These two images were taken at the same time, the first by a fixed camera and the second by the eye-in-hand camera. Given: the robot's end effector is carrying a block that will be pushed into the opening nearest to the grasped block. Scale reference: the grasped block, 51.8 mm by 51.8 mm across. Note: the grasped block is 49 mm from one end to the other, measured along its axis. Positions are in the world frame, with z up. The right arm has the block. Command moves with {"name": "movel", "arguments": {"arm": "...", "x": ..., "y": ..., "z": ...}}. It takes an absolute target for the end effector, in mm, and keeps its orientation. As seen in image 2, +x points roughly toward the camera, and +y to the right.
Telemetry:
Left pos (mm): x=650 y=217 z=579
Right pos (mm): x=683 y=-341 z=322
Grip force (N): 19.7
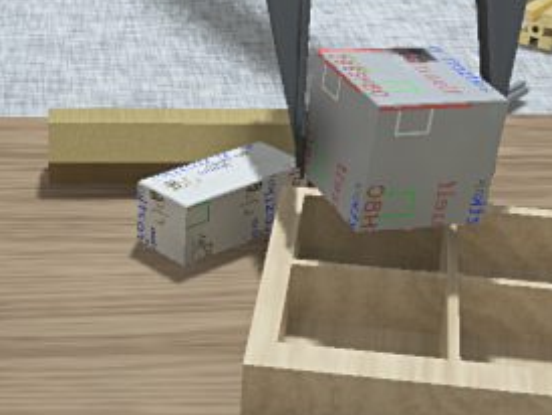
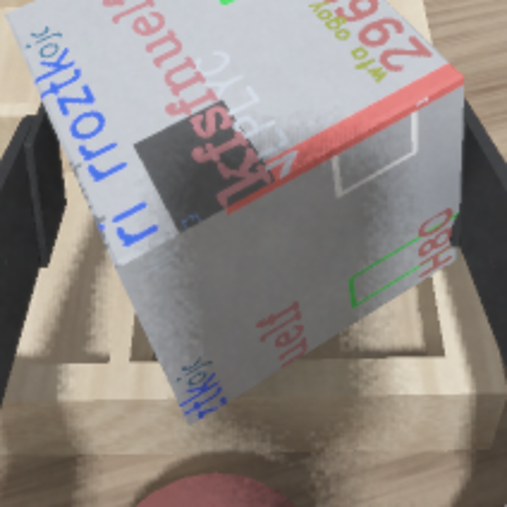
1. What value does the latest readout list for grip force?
19.7 N
